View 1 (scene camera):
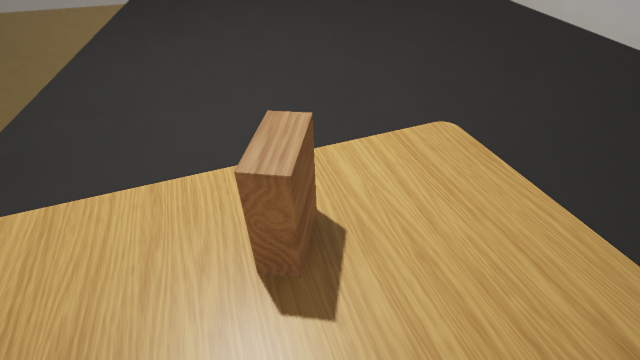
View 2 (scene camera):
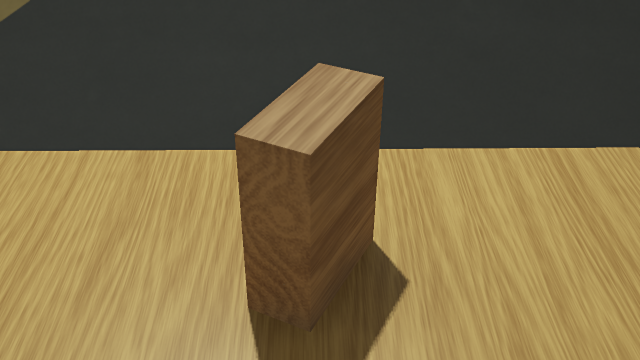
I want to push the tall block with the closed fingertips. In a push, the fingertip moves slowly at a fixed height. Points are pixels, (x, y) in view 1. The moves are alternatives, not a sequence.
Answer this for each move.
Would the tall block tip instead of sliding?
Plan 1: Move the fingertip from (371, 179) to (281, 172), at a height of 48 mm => Yes
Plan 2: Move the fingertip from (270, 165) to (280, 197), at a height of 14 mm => No
